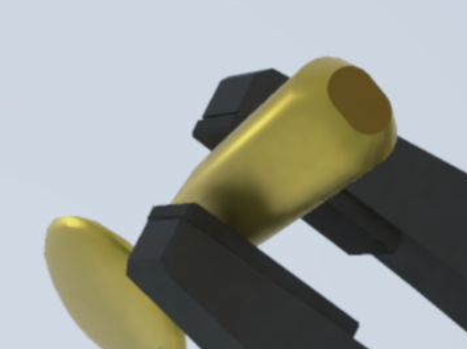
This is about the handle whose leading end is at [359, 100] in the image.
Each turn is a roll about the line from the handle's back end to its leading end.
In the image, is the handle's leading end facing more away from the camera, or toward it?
Toward
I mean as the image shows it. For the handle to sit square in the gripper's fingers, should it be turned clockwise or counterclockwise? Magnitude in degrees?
Counterclockwise, 22°
